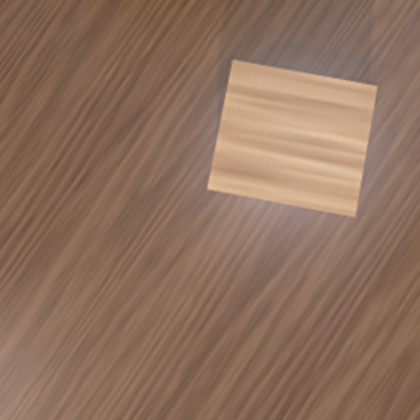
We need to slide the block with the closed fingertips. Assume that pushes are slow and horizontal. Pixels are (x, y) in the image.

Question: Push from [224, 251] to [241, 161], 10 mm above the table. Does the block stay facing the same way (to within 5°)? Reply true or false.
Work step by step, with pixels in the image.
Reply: In the image, it goes mostly up.
The center of mass is at [293, 137].
The push's line passes left of the center of mass.
Pushing up, left of the center of mass, turns it clockwise.
Answer: false
